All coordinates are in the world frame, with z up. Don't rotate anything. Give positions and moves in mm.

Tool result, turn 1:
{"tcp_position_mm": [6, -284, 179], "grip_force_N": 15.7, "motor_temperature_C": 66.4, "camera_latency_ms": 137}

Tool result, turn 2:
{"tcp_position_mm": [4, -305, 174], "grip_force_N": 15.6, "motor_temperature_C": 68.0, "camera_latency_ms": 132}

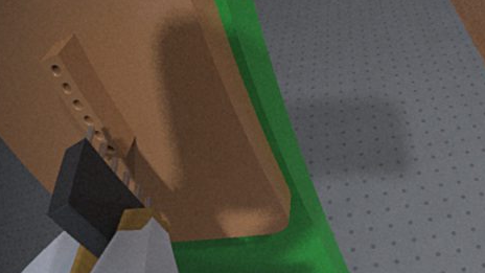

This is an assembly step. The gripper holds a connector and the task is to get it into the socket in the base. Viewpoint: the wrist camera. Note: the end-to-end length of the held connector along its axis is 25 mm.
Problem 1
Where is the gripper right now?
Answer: [4, -305, 174]
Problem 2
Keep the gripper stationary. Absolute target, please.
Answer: [4, -305, 174]
